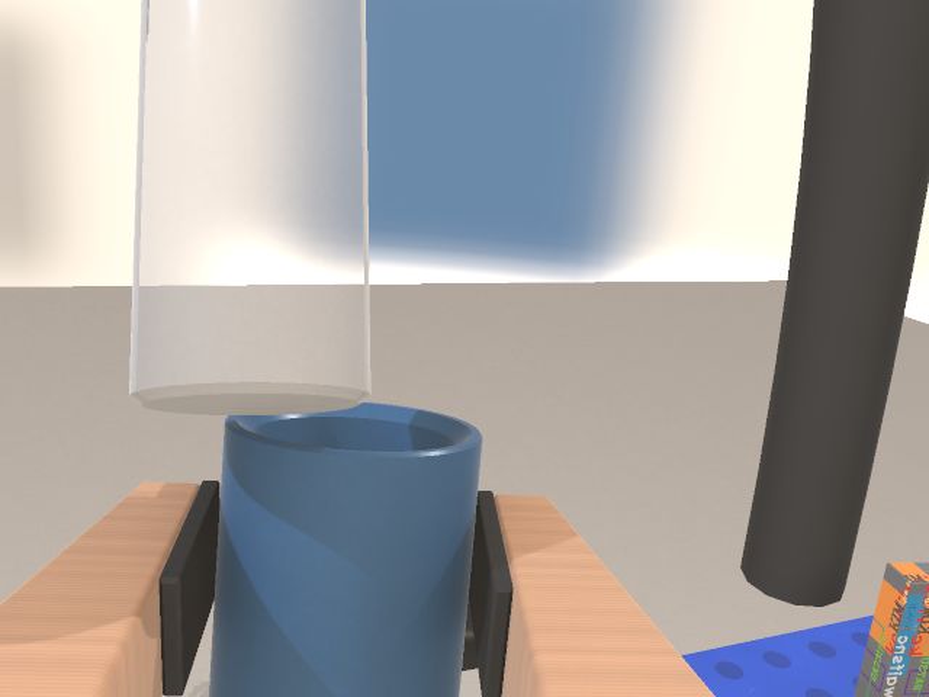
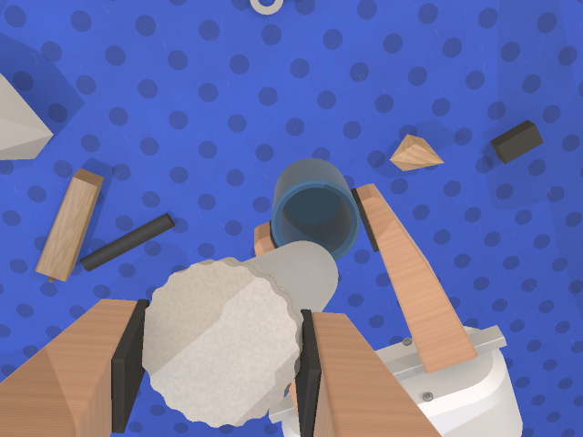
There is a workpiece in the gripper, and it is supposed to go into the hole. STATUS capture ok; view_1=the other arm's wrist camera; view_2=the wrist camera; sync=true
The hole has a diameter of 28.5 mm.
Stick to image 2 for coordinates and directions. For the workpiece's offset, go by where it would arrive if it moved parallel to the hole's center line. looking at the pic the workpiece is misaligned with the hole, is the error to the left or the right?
to the left
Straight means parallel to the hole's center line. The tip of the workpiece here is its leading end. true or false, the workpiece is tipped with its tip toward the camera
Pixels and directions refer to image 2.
false
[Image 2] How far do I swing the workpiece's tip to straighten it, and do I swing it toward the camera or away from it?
14.4°, toward the camera
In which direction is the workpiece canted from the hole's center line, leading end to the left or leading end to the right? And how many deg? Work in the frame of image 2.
right, 9.4 deg
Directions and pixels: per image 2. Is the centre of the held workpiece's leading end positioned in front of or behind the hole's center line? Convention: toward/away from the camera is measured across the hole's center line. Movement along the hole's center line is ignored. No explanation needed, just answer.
behind
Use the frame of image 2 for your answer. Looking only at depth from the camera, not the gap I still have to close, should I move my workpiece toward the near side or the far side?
Toward the near side.
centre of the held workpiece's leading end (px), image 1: (253, 405)
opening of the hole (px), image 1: (356, 423)
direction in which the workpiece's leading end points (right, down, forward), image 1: [0.03, 0.99, -0.16]
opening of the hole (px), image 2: (315, 223)
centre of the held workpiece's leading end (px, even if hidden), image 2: (303, 275)
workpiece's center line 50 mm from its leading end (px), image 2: (276, 297)
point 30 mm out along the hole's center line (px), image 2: (319, 247)
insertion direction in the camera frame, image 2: [0.00, -0.26, 0.96]
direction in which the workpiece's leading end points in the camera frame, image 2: [0.19, -0.03, 0.98]
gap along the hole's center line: 4.7 mm
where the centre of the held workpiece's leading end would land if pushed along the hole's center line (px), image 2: (303, 271)
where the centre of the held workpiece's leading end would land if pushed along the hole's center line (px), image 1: (251, 444)
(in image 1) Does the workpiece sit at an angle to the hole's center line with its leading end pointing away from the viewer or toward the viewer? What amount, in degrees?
toward, 16.6 deg
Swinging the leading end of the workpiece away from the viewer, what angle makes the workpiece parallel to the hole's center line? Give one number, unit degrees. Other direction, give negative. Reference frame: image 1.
16.6
